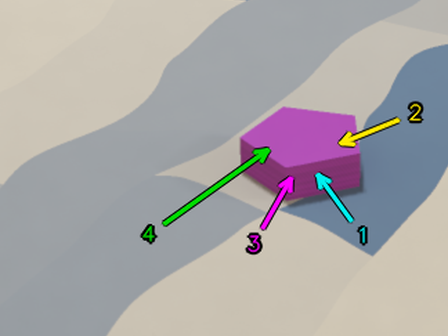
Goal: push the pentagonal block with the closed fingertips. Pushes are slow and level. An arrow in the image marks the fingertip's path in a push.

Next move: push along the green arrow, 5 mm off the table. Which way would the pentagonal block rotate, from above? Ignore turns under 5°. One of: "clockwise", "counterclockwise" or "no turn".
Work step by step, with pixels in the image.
The push goes from [164, 223] to [267, 150].
In the image, it goes mostly right.
The center of mass is at [304, 151].
The push's line passes above the center of mass.
Pushing right, above the center of mass, turns it clockwise.
Answer: clockwise
